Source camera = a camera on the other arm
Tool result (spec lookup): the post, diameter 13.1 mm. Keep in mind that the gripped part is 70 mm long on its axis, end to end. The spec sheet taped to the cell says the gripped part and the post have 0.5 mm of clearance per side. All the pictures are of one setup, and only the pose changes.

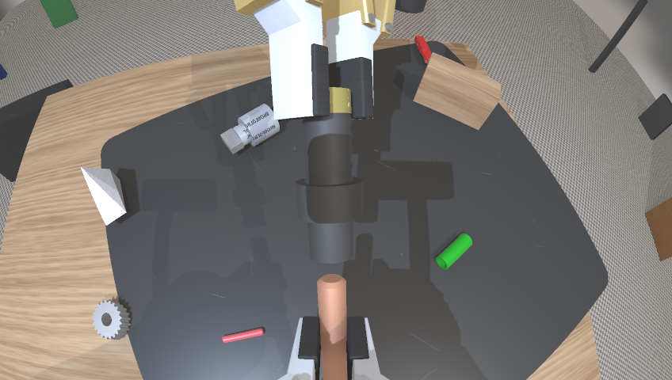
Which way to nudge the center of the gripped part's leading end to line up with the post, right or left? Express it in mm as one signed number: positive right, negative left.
-0.3
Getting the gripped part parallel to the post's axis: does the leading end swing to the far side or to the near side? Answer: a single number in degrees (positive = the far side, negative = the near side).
0
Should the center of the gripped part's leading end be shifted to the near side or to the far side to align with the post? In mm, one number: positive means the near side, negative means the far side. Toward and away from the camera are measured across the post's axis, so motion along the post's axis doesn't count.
+1.5

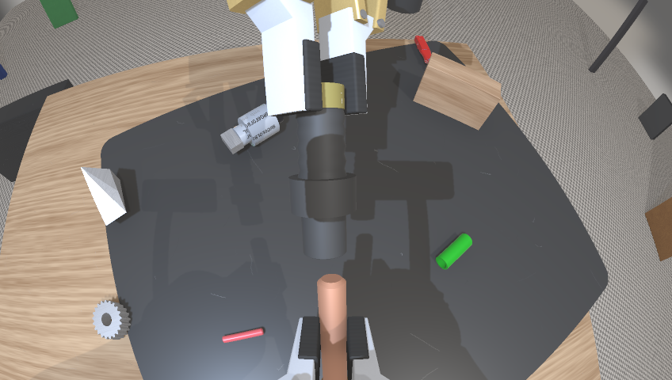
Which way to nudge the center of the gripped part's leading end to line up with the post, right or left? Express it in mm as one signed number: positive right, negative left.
+2.4
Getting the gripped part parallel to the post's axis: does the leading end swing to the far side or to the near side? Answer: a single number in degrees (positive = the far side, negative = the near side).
0
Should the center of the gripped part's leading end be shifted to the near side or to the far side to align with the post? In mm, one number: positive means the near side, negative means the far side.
+1.7

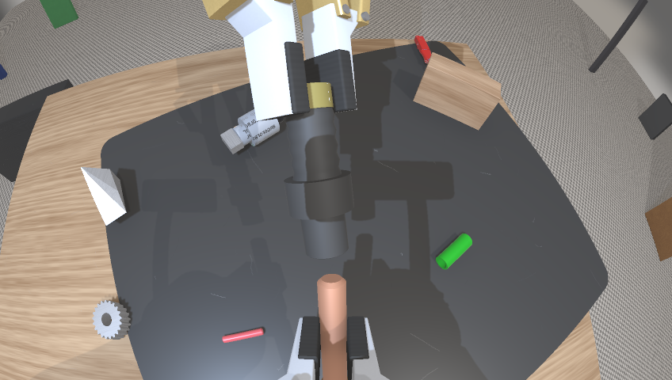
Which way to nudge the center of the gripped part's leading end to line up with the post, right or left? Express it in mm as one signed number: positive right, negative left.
+1.5
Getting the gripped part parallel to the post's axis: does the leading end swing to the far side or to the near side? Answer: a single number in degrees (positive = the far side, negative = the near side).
-2
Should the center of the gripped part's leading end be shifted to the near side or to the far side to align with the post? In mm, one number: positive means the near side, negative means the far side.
+2.5

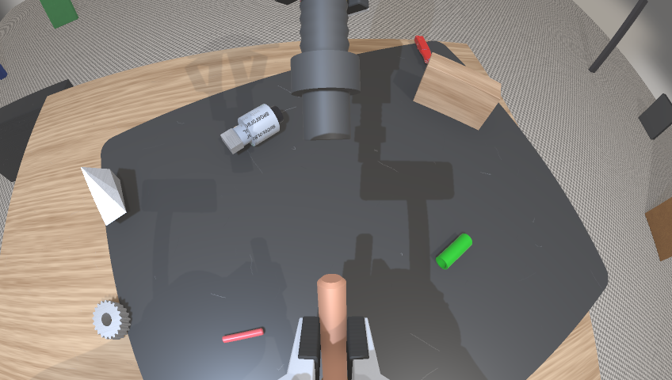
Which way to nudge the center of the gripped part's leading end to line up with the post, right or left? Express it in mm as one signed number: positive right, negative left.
0.0
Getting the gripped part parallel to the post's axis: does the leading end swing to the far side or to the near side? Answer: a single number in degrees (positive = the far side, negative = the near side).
0
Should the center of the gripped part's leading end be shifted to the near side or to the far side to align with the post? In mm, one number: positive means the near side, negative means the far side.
0.0
